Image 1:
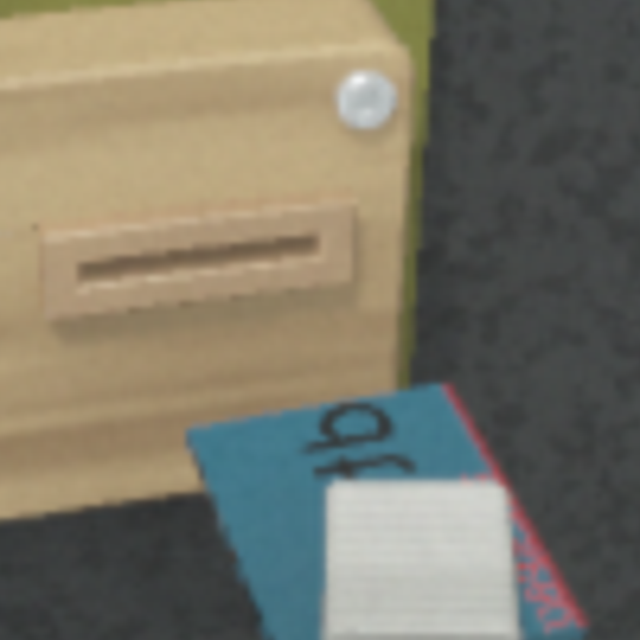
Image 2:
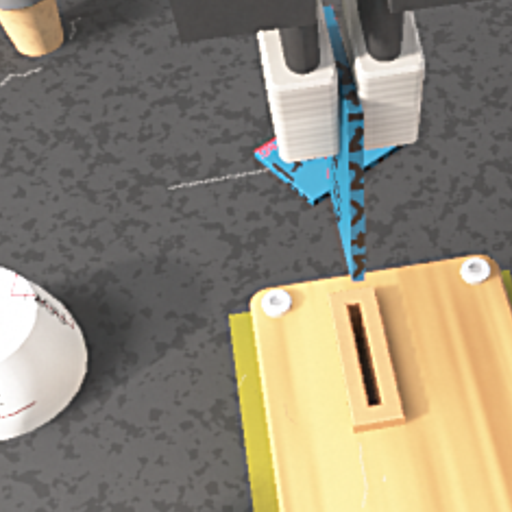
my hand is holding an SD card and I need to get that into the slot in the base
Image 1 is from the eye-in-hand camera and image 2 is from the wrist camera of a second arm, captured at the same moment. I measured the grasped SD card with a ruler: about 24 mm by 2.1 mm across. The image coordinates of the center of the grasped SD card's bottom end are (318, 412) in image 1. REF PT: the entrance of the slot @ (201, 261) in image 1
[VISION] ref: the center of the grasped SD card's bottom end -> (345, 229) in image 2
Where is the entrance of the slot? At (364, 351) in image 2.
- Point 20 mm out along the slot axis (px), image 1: (245, 370)
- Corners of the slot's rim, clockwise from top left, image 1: (79, 265), (321, 236), (320, 258), (80, 287)
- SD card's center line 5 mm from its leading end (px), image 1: (335, 447)
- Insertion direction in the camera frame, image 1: [-0.28, -0.65, 0.71]
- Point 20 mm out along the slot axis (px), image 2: (358, 285)
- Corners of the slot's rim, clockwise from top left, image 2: (347, 303), (360, 301), (382, 403), (368, 405)
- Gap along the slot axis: 29.1 mm
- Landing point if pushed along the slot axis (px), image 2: (356, 333)
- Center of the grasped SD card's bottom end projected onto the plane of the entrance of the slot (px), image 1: (245, 248)

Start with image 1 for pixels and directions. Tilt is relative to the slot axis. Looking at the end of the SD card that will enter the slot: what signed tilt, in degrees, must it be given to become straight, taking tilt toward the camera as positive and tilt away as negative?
-4°

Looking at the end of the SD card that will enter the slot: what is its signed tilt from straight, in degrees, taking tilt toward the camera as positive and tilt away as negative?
4°

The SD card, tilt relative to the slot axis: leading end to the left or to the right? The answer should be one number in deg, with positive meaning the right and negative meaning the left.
-2
